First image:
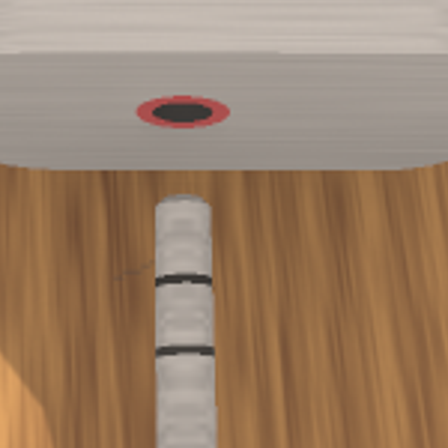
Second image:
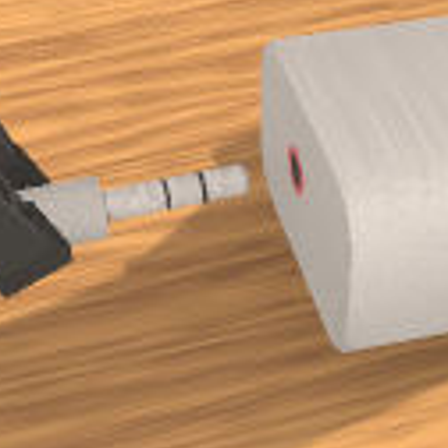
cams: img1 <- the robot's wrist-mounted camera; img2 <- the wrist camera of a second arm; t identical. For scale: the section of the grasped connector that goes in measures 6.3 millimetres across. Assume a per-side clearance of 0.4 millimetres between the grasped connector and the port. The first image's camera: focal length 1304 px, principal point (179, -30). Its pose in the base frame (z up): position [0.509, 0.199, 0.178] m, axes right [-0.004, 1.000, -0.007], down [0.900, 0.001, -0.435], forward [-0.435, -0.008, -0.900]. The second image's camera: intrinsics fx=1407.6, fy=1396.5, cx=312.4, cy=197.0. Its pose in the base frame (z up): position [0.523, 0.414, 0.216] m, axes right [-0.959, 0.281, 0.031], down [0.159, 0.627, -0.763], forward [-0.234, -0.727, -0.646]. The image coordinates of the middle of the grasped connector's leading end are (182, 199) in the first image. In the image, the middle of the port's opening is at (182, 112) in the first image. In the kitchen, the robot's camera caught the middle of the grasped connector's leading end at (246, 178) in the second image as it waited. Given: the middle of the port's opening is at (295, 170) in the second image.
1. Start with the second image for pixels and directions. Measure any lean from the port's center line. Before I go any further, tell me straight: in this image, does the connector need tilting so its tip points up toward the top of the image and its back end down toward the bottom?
No
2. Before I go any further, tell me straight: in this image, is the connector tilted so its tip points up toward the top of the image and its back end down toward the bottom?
Yes
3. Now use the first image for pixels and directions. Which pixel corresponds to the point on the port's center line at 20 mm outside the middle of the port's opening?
(182, 283)
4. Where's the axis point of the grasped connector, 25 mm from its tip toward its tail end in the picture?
(186, 431)
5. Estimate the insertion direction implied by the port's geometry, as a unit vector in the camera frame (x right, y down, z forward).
[0.00, -0.90, 0.44]
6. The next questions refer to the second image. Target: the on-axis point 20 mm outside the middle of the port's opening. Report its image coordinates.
(200, 185)
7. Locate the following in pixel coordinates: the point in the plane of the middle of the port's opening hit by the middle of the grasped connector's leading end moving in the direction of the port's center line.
(295, 170)
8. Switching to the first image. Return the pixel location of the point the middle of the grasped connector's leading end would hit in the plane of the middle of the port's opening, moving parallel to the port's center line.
(182, 112)
